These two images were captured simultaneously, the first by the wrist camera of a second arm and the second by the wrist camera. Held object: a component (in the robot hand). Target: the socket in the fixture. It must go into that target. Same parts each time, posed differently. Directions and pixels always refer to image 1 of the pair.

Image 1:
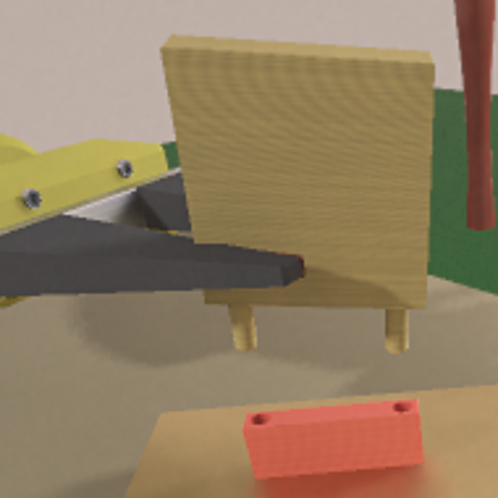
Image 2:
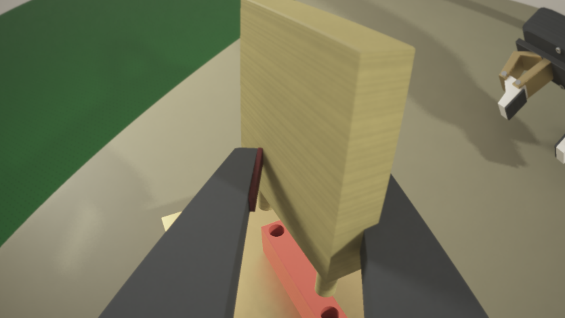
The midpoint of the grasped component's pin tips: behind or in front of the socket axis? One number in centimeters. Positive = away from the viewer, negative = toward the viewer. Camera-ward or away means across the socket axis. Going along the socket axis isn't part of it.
0.38

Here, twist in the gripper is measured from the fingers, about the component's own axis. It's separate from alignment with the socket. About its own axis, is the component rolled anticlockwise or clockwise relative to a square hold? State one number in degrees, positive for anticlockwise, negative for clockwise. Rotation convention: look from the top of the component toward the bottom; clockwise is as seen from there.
30

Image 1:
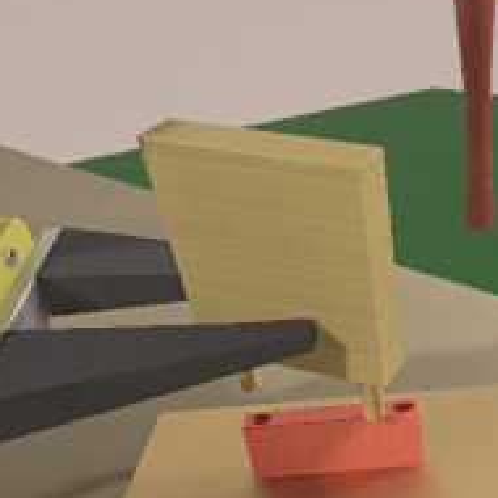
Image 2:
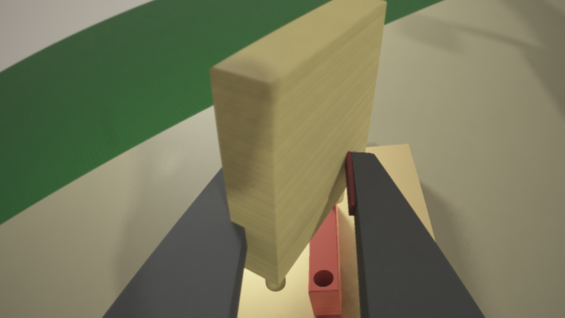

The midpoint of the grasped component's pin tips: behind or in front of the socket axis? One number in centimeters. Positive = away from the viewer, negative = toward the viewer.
0.56

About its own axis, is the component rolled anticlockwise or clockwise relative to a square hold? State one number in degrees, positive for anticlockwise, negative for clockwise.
-27

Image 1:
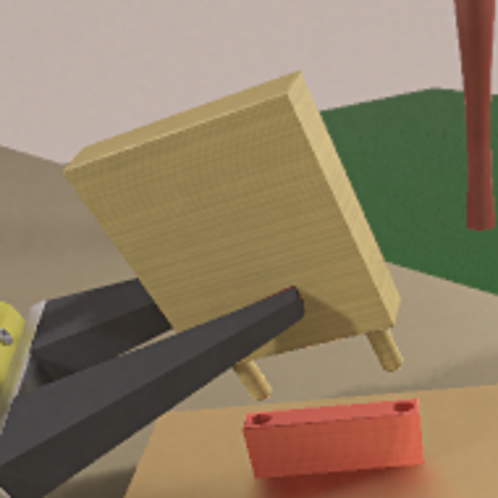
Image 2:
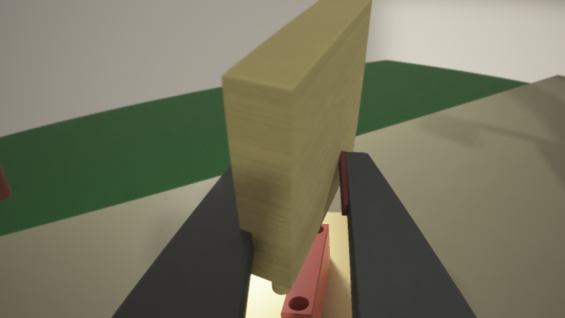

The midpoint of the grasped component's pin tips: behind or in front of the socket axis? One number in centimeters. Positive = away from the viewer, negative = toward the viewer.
0.00

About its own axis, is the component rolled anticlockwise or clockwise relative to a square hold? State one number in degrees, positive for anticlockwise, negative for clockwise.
-20

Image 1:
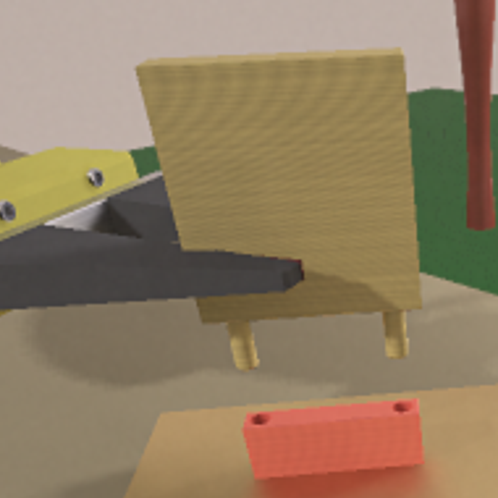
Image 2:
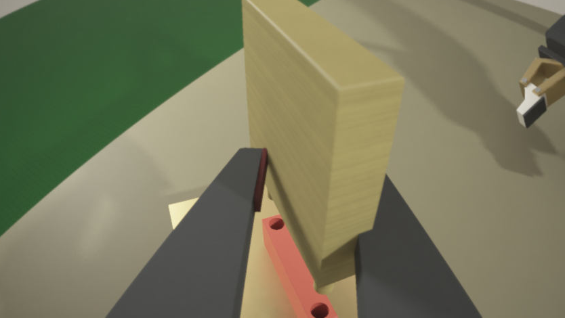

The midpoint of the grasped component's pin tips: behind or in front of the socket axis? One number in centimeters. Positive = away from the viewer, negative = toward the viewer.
-0.01

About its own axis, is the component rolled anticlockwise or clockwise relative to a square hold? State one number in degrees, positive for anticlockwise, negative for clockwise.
25
